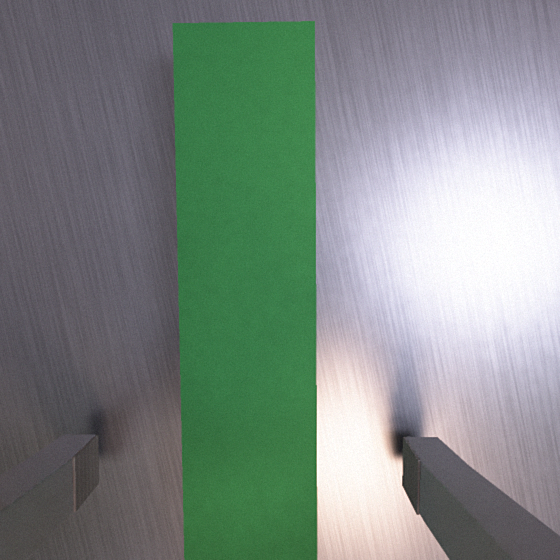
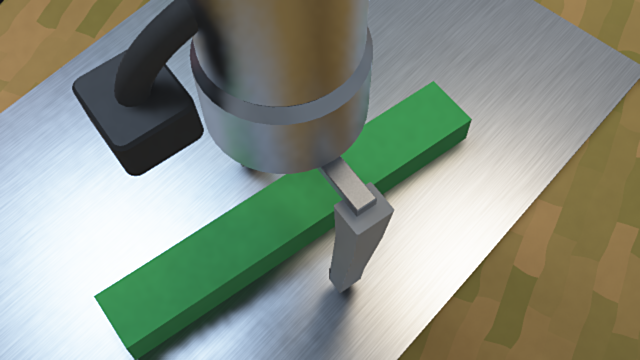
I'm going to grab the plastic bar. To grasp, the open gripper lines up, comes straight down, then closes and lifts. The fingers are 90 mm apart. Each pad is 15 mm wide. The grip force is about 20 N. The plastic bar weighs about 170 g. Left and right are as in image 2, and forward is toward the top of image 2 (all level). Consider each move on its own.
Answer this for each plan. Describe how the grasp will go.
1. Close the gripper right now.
It's held firmly, and lifts cleanly.
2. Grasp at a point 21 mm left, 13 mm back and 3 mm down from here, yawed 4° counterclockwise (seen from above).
It's held firmly, and lifts cleanly.
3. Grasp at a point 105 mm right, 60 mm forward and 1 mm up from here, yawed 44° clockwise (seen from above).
It slips out as the fingers close.
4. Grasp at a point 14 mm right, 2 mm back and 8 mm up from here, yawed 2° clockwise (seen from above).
It's held firmly, and lifts cleanly.
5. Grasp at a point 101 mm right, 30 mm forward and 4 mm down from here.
A finger hits the plastic bar on the way in.
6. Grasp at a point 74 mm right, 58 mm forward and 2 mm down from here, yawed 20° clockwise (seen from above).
It swings in the fingers, since they grip too far from its center of mass.
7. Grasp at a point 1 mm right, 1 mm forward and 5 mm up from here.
It's held firmly, and lifts cleanly.
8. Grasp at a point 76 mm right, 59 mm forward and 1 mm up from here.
It's held firmly, and lifts cleanly.
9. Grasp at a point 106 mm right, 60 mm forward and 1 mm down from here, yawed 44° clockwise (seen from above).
It slips out as the fingers close.
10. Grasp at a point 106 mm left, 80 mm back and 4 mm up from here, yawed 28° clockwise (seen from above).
A finger catches its edge, and pushes it aside.
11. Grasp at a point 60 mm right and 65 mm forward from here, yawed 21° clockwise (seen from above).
It swings in the fingers, since they grip too far from its center of mass.
